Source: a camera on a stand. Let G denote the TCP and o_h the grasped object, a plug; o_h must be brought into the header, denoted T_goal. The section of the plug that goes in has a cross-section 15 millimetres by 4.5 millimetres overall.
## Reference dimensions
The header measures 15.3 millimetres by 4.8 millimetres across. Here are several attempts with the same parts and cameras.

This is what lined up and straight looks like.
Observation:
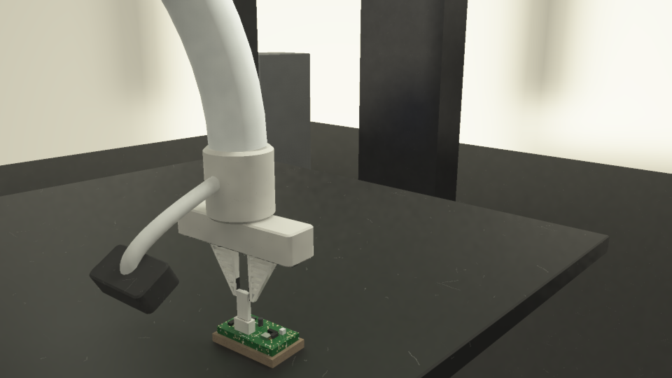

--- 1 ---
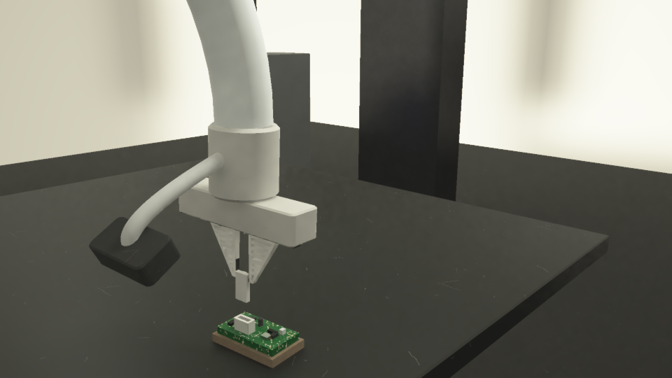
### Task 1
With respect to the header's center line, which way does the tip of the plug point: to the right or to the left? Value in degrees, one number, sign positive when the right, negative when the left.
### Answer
-2
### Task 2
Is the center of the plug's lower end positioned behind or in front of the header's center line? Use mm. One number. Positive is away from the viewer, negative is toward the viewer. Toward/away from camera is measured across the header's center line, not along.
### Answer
-1.3
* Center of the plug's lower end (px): (242, 300)
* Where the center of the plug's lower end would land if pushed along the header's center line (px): (243, 319)

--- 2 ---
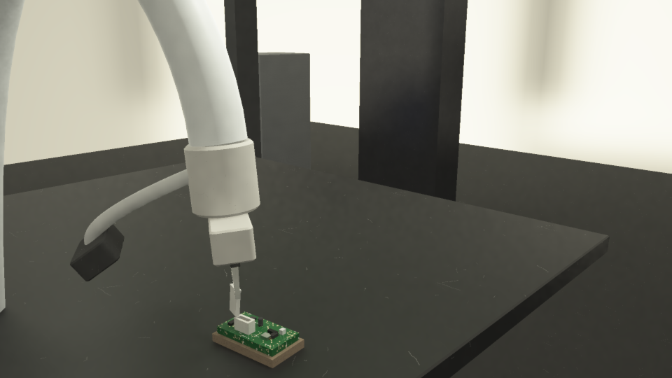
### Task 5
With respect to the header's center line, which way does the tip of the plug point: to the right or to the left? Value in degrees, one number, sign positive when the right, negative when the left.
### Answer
-5
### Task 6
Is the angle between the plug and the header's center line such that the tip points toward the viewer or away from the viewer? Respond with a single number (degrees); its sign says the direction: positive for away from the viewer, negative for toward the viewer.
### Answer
4
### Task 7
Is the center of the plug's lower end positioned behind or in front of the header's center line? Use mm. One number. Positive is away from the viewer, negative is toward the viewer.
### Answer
10.0
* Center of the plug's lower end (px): (234, 312)
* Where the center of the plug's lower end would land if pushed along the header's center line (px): (234, 314)

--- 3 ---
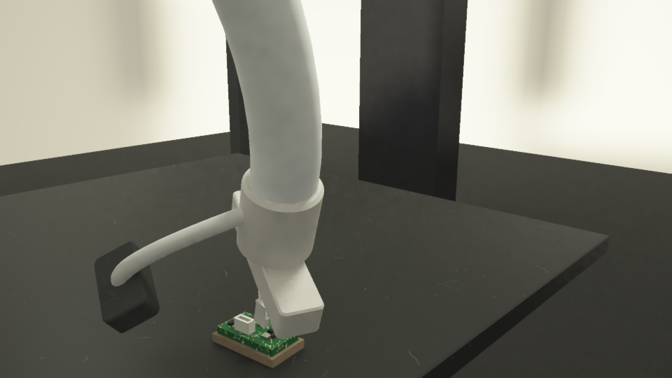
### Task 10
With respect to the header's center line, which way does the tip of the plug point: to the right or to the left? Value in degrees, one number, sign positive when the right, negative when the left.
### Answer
-6
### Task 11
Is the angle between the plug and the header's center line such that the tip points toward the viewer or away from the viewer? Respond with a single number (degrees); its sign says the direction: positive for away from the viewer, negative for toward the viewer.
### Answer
24
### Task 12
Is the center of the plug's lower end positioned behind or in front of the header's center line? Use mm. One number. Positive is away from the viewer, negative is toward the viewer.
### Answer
-21.8
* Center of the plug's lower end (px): (260, 323)
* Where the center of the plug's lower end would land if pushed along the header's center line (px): (260, 328)

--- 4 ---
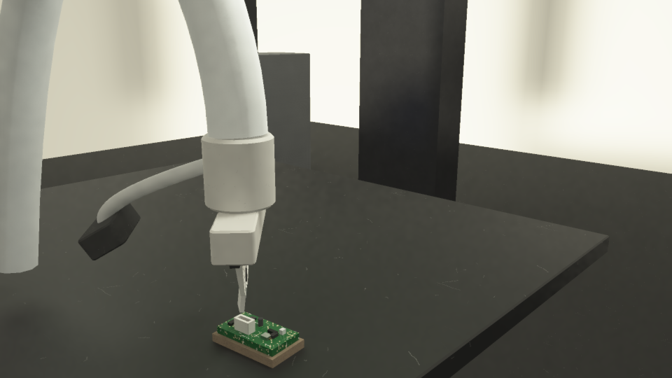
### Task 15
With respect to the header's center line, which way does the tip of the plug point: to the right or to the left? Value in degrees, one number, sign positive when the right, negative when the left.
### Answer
-6
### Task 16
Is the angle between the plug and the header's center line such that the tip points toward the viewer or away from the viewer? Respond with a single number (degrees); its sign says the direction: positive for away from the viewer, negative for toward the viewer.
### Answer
7
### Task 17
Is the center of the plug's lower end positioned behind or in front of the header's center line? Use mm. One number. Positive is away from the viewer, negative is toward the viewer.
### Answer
-2.9
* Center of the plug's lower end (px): (240, 308)
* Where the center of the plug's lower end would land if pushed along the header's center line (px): (241, 320)

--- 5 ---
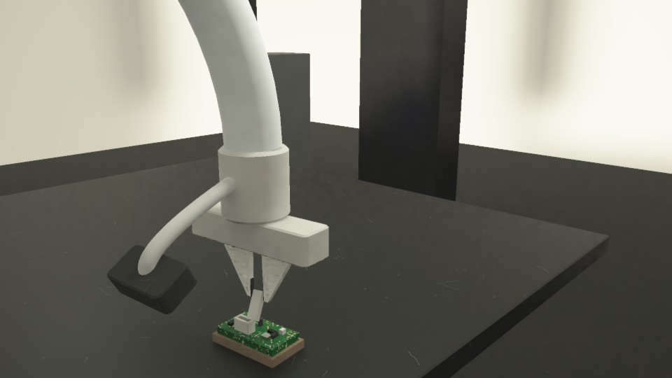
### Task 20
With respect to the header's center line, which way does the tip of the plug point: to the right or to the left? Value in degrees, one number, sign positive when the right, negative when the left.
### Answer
-16
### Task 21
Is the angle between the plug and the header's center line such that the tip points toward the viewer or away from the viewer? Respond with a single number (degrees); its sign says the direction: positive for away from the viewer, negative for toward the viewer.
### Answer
-25
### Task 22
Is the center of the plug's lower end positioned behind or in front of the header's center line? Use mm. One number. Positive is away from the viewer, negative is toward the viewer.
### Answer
-11.0
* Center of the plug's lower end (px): (252, 320)
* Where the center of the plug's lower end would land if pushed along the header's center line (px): (252, 323)

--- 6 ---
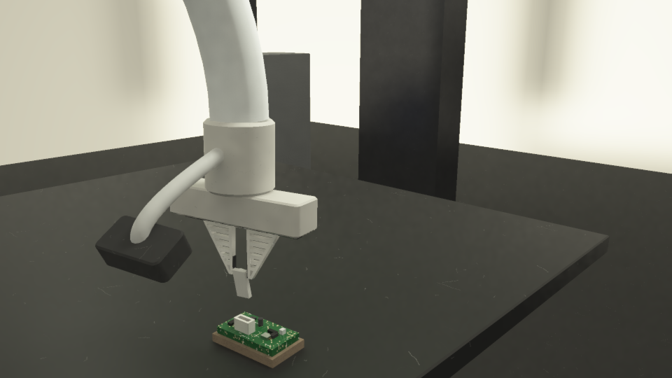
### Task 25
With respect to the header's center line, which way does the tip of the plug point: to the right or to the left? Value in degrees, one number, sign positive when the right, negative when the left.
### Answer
7
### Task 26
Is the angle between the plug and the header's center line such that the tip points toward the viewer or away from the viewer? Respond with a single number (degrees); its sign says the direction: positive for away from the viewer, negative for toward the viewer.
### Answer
4
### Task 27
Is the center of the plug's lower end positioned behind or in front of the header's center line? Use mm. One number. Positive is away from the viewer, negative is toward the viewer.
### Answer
-1.2
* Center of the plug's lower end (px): (244, 296)
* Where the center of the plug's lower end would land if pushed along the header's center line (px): (245, 319)
